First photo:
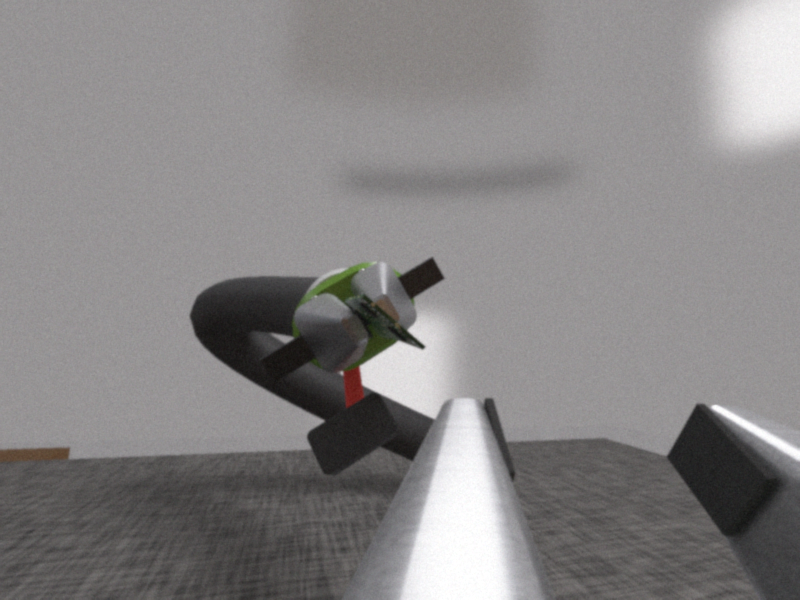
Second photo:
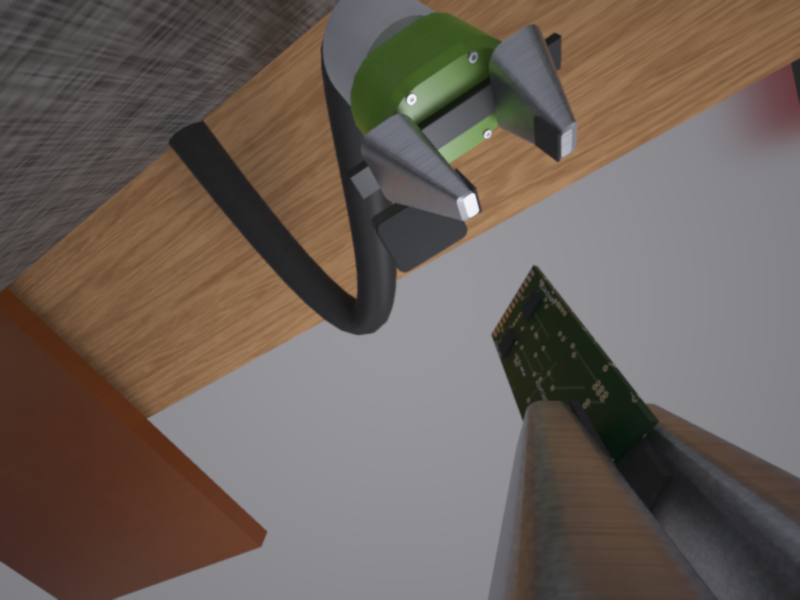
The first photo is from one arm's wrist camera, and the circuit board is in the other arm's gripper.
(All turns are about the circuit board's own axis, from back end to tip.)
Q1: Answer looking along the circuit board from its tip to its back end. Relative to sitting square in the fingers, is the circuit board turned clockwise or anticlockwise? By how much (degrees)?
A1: Anticlockwise, 19°
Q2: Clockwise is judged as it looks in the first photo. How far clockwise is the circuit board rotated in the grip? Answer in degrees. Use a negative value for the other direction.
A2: -19
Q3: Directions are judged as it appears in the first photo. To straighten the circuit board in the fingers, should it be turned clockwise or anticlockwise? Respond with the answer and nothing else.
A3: Clockwise
